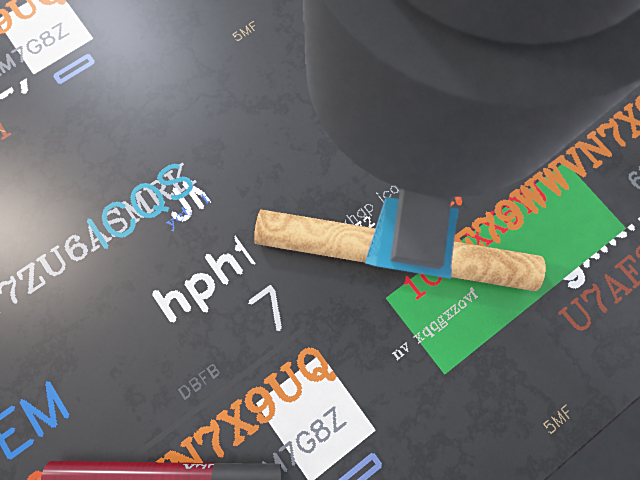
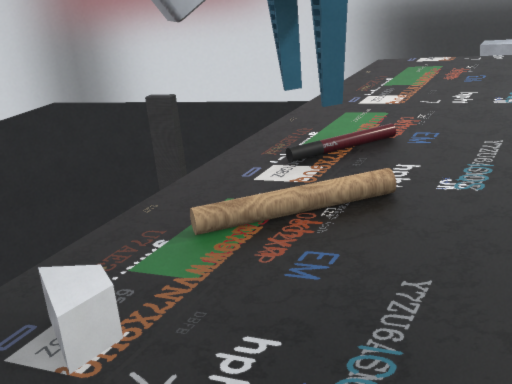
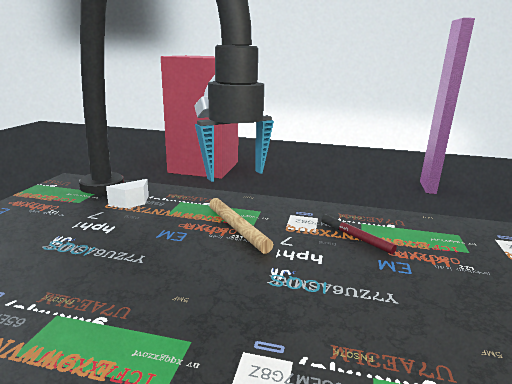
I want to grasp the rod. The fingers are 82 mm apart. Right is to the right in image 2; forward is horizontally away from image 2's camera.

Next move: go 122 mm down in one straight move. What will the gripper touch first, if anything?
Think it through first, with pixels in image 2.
Path of the gripper's tip: (311, 96) to (322, 232)
Height above the table: 104 mm to -18 mm
After 106 mm, a finger hits the table at (294, 201).
Answer: The table
